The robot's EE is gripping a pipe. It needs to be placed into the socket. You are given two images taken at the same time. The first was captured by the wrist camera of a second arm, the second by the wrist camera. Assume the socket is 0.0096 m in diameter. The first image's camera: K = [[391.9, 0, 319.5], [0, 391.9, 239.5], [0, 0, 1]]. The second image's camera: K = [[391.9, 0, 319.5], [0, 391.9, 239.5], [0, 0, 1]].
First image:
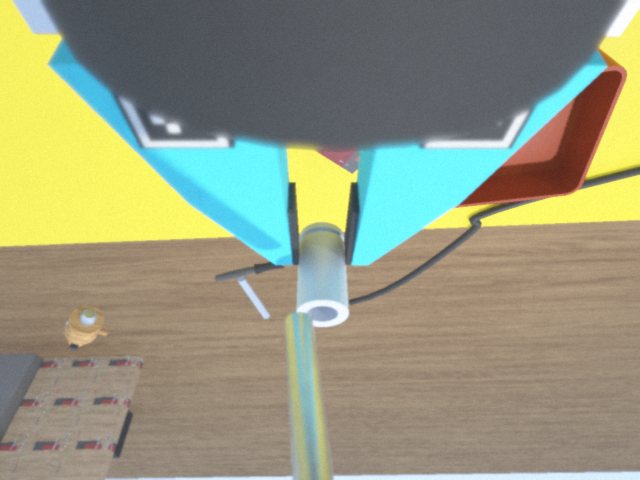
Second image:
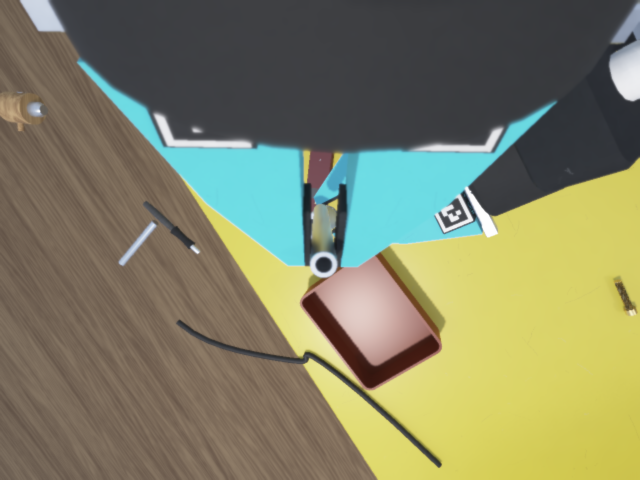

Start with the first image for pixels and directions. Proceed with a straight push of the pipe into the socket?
No. Tilt the pipe's back end 6 degrees left and 14 degrees away from the camera, pivoting on its tip. Move the pipe 7 mm right and 10 mm away from the camera. Then push it straight in.
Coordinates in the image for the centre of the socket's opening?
[322, 314]
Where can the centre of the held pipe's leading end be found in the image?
[298, 321]
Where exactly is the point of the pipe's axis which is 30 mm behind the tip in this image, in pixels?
[309, 433]
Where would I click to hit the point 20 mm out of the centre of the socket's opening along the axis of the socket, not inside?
[322, 380]
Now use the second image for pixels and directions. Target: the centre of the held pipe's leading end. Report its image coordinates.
[320, 211]
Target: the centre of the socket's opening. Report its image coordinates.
[314, 227]
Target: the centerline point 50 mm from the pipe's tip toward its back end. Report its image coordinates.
[321, 229]
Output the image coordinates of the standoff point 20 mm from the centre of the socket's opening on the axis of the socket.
[303, 235]
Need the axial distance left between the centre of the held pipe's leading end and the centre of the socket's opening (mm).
8 mm
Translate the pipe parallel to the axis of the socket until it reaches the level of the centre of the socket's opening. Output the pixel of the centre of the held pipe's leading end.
[324, 208]
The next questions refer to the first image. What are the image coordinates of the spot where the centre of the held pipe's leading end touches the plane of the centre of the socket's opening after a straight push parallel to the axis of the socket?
[299, 295]
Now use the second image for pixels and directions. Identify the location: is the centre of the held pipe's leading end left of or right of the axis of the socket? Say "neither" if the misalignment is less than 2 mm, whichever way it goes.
Right
